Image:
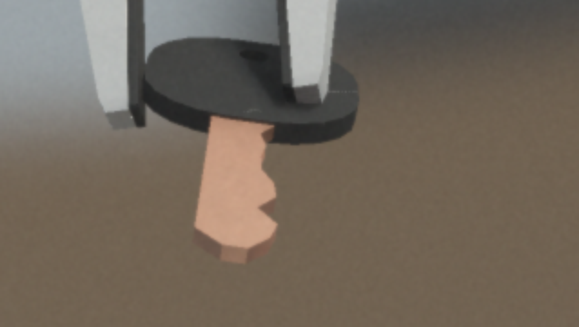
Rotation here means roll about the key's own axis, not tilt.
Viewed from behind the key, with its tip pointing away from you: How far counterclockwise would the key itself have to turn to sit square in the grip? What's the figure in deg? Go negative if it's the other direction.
-17
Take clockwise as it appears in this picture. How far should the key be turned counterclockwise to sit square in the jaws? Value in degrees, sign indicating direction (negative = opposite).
17
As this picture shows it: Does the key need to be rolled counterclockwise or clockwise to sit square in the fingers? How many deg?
17° counterclockwise
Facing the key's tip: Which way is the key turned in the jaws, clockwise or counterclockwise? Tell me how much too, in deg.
17° clockwise
